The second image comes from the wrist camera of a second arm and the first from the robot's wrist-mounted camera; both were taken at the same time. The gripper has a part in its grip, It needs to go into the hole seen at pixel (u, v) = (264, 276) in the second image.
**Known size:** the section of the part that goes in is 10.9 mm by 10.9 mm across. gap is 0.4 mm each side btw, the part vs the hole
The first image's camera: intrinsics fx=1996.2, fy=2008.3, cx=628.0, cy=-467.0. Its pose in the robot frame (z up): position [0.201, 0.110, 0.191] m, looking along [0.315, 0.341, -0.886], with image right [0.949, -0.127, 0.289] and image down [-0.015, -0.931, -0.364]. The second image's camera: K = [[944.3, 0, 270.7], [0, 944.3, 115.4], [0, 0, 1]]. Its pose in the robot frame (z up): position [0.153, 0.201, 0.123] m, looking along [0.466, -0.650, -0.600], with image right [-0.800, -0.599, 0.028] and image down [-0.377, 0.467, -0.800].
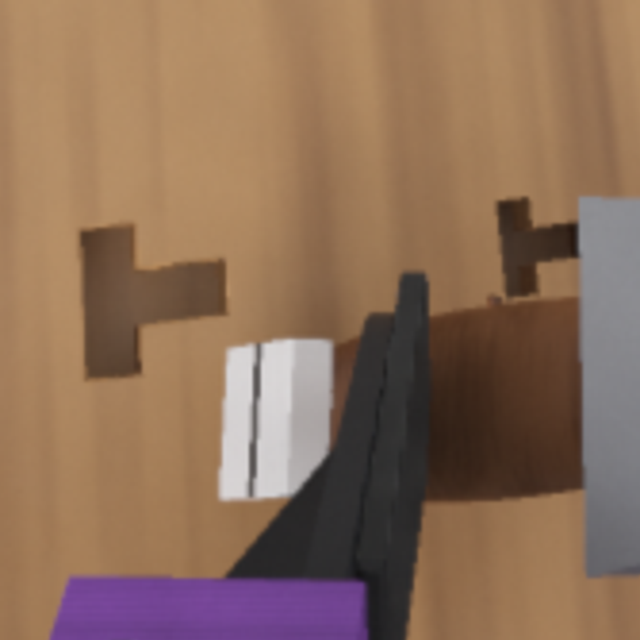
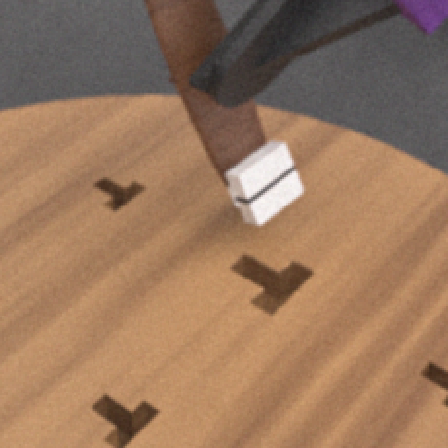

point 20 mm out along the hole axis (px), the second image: [267, 183]
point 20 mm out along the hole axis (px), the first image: [176, 287]
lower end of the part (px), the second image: [261, 204]

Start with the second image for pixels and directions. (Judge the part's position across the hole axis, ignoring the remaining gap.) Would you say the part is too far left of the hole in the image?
Yes
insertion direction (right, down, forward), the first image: [-0.29, 0.36, 0.89]

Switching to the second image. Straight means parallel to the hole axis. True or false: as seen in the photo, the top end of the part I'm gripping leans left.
True

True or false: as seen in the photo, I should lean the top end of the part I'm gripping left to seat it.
False
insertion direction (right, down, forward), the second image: [-0.03, 0.80, 0.60]
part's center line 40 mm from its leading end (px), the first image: [605, 388]
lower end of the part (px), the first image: [278, 424]

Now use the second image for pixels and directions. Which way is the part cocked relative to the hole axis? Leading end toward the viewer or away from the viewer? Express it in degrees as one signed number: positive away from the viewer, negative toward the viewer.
-15

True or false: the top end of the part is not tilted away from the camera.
False
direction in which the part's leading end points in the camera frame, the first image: [-0.68, 0.35, 0.65]
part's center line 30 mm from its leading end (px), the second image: [198, 49]

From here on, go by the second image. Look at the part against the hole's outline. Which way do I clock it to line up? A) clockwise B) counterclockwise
B

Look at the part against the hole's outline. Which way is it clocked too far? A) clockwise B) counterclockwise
A
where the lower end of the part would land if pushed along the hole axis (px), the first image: [274, 423]
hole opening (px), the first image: [155, 294]

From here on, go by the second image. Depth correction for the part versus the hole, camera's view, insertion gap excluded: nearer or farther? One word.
nearer

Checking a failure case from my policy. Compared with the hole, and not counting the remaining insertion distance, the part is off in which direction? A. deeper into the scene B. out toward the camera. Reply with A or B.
A
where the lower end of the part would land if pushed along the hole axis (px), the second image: [261, 215]
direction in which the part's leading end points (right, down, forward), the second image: [0.34, 0.88, 0.34]

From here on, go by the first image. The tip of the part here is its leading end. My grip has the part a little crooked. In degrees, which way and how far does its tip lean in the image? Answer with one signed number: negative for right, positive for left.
26°
